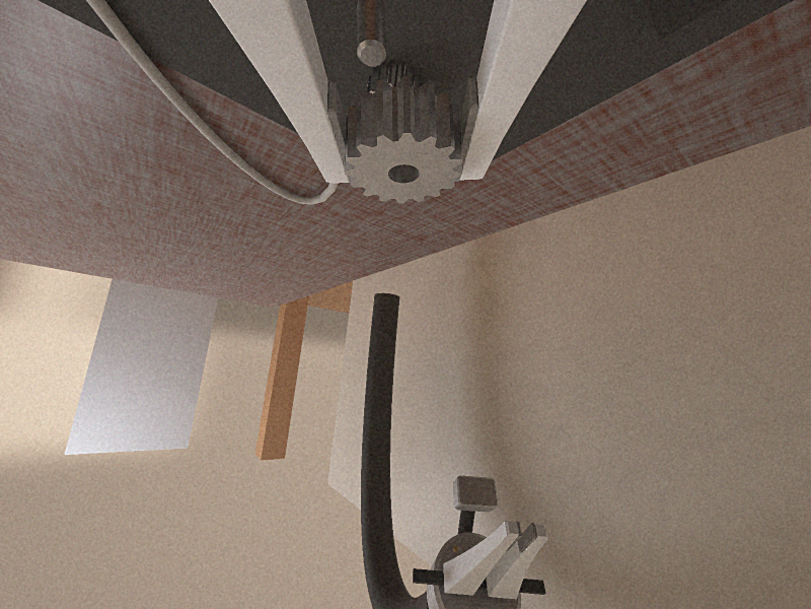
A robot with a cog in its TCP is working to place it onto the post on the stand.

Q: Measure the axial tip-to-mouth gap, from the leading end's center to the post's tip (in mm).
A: 21
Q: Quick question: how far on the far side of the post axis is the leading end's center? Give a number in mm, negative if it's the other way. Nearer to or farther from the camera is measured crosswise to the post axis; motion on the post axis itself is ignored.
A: 1
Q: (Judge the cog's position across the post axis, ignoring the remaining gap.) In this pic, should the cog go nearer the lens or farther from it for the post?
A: Nearer
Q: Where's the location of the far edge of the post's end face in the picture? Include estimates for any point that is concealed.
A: (372,66)
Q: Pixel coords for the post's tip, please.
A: (371,56)
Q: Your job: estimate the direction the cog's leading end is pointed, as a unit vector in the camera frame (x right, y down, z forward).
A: [-0.02, -0.98, 0.19]
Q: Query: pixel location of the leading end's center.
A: (402,125)
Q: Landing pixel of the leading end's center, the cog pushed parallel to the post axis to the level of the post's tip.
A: (401,61)
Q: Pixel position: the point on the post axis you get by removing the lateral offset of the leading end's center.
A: (371,121)
